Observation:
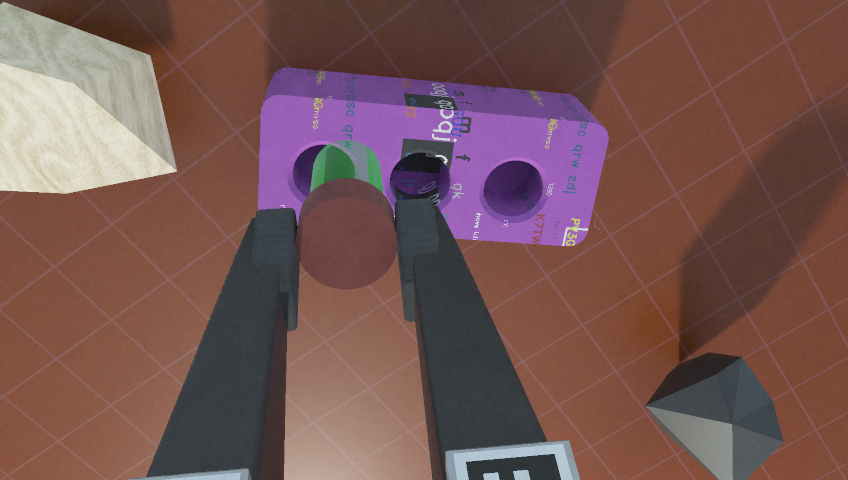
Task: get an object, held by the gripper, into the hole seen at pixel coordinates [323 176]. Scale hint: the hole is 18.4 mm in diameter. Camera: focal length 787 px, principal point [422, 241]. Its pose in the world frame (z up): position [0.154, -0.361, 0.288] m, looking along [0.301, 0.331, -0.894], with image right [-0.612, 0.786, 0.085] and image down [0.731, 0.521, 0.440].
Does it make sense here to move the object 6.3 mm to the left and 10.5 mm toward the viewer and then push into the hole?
Not yet. That move goes the wrong way. Move the object 6.3 mm to the left and 10.5 mm away from the viewer. Then push it straight in.
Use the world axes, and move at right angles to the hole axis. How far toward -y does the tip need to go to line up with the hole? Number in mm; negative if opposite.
-0.5
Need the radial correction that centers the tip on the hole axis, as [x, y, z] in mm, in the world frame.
[12.2, 0.5, 0.0]
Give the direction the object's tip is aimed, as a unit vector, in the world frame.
[0.02, 0.02, -1.00]
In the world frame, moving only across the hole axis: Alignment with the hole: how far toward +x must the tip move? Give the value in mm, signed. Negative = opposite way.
12.2
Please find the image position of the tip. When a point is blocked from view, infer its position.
[346, 171]
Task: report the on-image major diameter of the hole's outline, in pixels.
63
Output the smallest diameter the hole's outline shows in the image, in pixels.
58
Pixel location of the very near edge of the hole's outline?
[324, 146]
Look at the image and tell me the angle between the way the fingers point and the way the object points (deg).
16
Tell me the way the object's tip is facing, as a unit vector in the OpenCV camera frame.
[-0.09, -0.41, 0.91]
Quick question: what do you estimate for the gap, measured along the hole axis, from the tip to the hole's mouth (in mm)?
22.3
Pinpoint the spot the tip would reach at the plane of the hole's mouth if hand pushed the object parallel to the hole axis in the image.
[346, 143]
